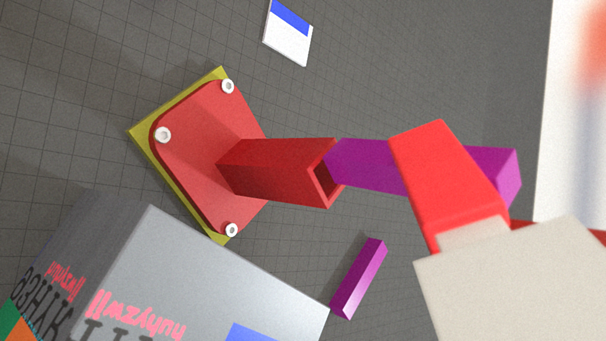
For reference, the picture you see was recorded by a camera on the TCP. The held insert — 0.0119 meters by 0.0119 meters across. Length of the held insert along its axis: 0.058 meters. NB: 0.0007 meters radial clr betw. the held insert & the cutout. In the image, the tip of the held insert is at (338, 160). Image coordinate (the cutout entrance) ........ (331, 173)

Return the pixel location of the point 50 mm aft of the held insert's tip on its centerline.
(475, 177)
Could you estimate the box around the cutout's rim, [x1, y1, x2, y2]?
[314, 147, 346, 198]
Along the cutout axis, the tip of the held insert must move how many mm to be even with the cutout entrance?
1.8 mm
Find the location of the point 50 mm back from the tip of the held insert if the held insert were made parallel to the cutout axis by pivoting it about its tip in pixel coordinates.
(483, 165)
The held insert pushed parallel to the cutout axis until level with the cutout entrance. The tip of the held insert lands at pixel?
(334, 160)
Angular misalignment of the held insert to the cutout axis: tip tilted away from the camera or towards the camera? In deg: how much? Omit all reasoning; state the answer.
Away, 4.8°
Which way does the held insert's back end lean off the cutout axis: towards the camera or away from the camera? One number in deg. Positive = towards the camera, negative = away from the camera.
4.8
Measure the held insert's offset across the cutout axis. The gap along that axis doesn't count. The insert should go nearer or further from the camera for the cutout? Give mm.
Nearer, 1.2 mm.
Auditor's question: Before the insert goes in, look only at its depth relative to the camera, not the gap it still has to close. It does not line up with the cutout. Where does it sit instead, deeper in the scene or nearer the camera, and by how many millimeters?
Deeper in the scene, 1.2 mm
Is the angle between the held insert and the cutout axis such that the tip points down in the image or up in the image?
Up
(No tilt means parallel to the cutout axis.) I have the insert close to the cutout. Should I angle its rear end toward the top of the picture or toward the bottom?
Top
